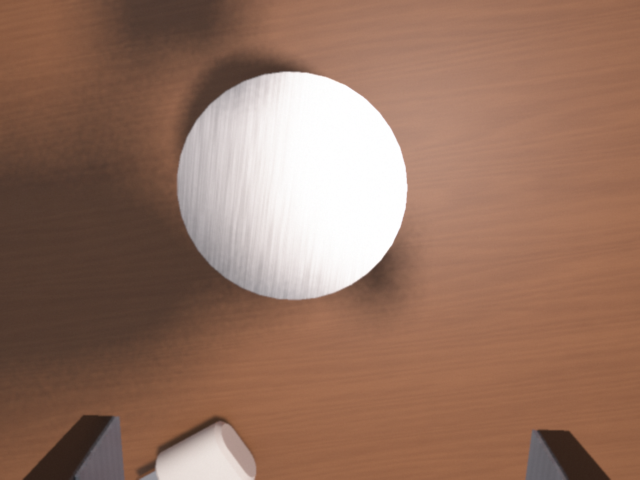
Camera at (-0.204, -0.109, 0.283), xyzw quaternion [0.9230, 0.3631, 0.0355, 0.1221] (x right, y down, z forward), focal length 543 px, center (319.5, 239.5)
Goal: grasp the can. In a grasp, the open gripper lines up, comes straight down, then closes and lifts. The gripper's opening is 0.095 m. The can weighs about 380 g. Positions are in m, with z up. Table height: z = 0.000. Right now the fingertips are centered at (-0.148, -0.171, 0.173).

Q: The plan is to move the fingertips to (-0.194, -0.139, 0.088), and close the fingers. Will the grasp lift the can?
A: Yes.
